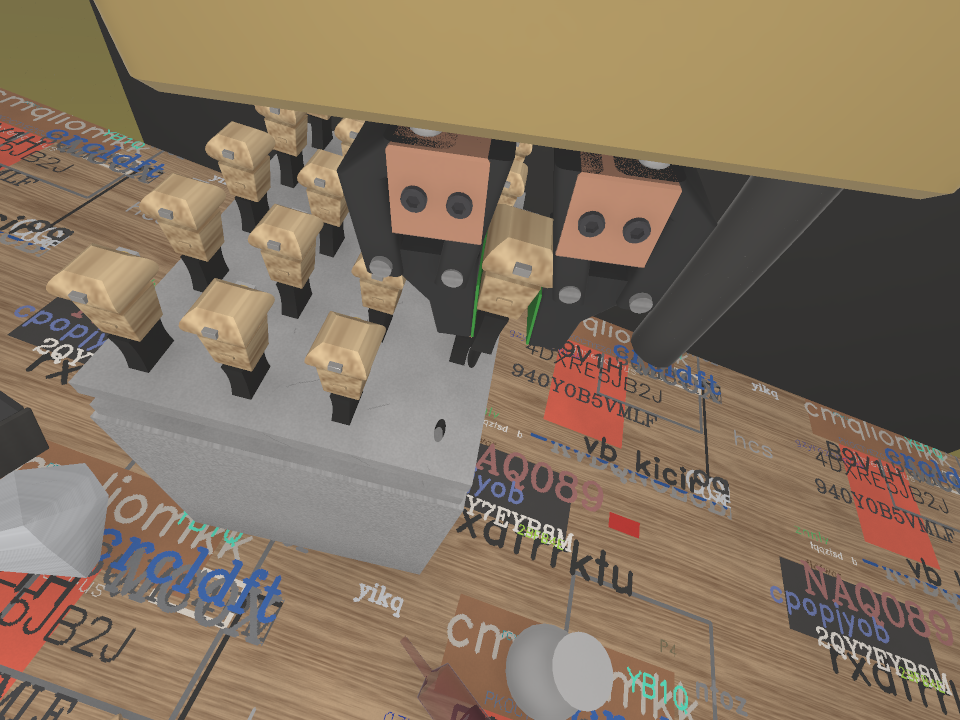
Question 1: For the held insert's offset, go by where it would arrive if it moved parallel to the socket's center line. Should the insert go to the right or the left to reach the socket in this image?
The left
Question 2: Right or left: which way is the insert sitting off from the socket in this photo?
right
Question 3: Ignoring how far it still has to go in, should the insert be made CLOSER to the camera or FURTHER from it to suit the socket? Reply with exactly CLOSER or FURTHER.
CLOSER
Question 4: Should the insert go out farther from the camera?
No
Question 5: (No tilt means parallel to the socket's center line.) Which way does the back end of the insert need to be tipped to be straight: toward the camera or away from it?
The back end needs to be tipped away from the camera.
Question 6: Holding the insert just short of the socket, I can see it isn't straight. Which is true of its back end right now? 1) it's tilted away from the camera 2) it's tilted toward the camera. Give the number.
2
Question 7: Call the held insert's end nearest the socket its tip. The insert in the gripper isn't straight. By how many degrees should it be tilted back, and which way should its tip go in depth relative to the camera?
4°, tip toward the camera
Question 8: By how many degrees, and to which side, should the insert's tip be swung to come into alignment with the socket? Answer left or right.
2 degrees, right
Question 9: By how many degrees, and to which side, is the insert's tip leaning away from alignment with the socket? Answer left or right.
2 degrees, left
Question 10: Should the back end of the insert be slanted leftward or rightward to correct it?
It should be slanted leftward.
